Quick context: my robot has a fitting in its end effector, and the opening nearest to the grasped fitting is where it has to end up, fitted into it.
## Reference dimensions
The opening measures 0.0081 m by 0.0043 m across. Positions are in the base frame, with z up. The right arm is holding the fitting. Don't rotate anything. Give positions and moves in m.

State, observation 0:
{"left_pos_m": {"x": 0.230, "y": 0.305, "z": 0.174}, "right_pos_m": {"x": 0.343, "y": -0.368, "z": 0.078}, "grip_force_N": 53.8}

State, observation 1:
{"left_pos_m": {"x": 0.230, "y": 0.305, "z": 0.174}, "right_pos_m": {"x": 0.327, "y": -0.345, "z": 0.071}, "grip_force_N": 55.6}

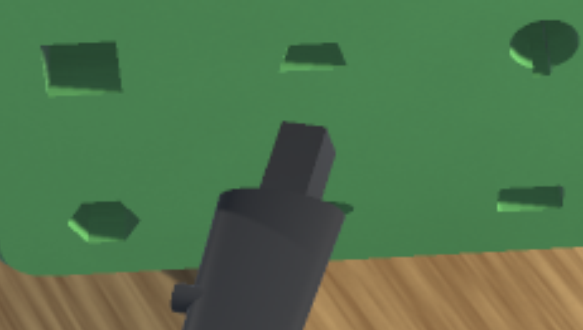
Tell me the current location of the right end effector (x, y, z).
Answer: {"x": 0.327, "y": -0.345, "z": 0.071}
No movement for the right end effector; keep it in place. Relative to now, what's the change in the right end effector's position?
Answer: {"x": 0.000, "y": 0.000, "z": 0.000}
